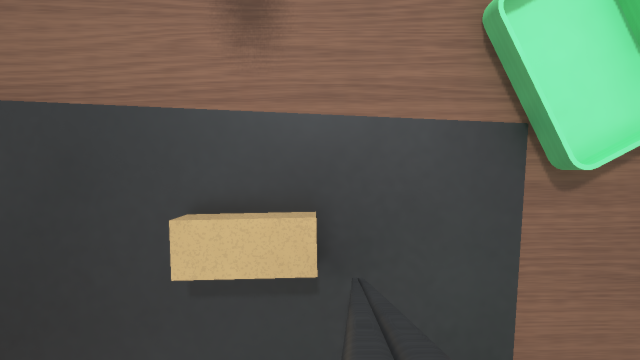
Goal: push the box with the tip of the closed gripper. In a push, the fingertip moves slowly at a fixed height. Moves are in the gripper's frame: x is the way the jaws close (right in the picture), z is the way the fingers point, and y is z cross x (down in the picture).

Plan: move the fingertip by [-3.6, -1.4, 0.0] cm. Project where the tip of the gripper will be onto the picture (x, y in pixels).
[299, 261]

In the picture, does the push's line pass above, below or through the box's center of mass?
Through it

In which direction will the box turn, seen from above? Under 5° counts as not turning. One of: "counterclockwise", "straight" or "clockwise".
straight
